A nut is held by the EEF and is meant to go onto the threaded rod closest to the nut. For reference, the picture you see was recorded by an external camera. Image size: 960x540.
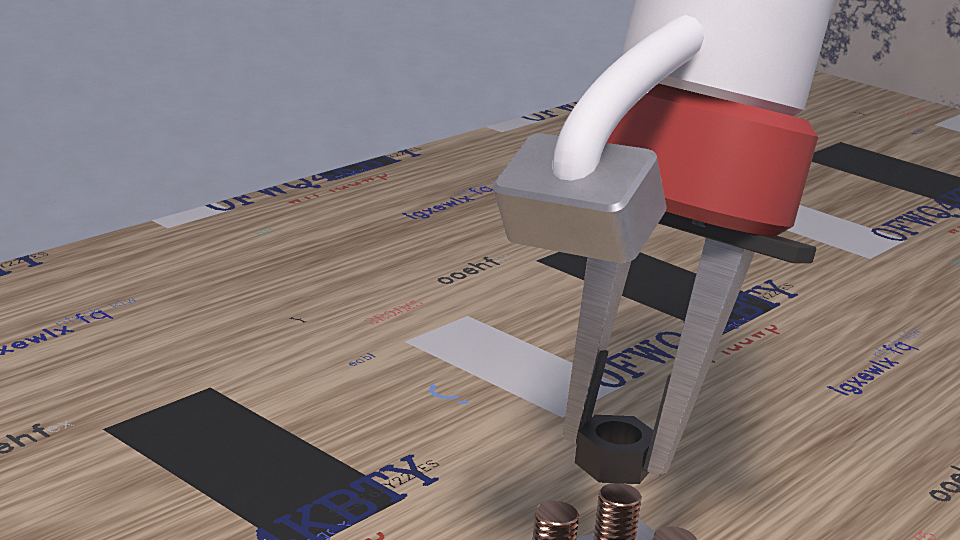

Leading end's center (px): [614, 465]
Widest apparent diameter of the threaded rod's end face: 40 px
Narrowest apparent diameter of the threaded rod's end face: 21 px
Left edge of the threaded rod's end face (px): [600, 490]
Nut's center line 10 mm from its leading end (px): [617, 441]
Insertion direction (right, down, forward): [-0.07, 0.92, 0.40]
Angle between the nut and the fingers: 17 deg
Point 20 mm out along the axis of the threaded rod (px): [626, 445]
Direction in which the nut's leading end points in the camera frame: [-0.07, 0.92, 0.40]
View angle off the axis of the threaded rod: 59 deg
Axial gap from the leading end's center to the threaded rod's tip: 9 mm
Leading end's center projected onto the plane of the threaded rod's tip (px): [612, 486]
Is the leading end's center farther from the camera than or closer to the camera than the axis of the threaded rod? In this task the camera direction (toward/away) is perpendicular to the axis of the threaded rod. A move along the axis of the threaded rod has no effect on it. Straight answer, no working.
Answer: Farther
